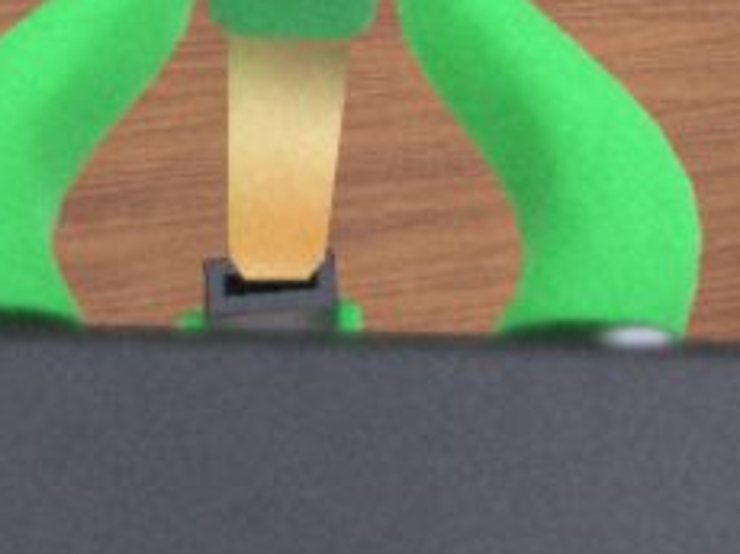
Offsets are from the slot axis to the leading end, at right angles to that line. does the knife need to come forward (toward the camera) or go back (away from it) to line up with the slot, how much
back, 3 mm
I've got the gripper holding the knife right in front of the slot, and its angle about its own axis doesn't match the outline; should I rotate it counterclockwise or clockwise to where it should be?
Rotate it 6.9° counterclockwise.
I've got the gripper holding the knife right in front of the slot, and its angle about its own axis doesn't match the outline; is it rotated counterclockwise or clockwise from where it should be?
It's rotated 6.9° clockwise from where it should be.
